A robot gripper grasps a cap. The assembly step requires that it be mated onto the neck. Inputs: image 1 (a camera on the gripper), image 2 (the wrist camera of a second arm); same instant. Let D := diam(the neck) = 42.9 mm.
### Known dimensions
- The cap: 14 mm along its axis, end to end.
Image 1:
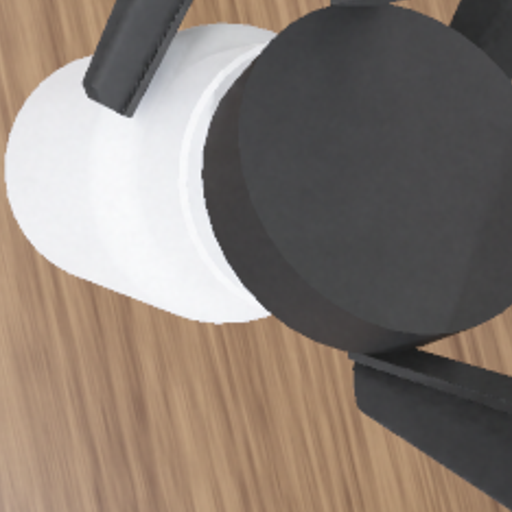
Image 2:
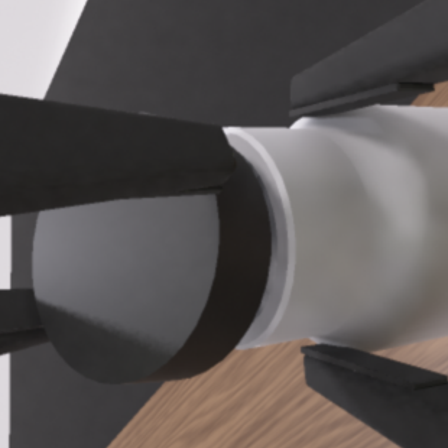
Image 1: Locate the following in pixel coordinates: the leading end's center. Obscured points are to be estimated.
(354, 191)
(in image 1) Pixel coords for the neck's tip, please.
(311, 175)
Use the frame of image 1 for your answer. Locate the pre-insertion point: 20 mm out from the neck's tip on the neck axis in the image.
(383, 179)
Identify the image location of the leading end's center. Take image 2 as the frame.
(170, 252)
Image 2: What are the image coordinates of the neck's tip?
(222, 238)
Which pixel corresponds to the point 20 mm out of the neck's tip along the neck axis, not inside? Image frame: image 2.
(128, 246)
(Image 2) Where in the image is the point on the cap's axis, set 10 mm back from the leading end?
(131, 247)
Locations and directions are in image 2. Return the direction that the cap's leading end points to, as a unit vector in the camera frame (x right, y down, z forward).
[0.64, 0.15, 0.75]
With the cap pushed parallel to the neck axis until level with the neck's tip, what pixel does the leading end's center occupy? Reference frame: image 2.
(219, 247)
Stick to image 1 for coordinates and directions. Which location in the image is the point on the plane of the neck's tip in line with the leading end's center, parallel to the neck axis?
(317, 188)
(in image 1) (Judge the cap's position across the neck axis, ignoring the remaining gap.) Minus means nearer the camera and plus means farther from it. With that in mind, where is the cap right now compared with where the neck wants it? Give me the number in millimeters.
+1.2 mm
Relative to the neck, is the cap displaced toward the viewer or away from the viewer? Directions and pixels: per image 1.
Away from the viewer
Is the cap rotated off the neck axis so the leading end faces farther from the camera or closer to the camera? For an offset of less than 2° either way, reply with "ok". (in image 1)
farther
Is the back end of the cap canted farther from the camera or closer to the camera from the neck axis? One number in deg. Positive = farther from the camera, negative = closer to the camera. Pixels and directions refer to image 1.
-3
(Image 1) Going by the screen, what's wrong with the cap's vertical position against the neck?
It's low
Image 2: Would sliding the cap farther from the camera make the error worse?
Yes
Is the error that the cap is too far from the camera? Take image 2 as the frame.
Yes
